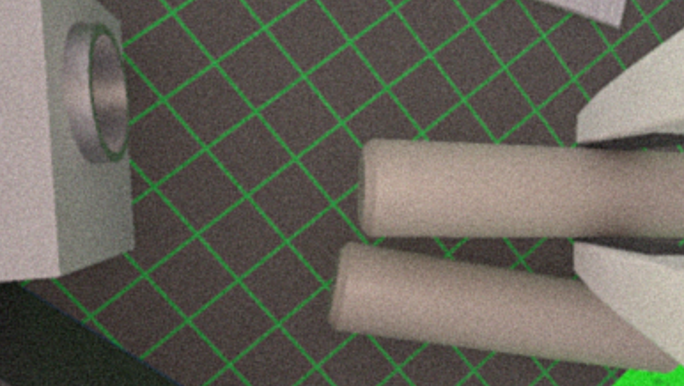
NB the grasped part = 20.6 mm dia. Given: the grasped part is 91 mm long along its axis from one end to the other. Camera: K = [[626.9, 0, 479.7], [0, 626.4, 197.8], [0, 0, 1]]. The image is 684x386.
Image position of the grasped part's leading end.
[361, 187]
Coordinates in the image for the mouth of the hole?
[110, 94]
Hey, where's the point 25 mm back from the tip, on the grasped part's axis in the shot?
[476, 190]
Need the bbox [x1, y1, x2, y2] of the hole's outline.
[92, 34, 126, 151]
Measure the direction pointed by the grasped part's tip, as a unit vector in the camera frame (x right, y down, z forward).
[-0.96, -0.02, -0.28]
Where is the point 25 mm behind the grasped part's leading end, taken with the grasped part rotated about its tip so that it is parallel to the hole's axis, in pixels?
[476, 182]
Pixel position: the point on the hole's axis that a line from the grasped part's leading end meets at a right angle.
[357, 92]
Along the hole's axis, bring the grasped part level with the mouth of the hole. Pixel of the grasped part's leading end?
[121, 199]
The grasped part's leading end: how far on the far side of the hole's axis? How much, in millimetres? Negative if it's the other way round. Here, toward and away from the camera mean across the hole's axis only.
1
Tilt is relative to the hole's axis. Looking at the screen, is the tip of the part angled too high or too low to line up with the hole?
Too high
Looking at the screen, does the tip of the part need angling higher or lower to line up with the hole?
Lower
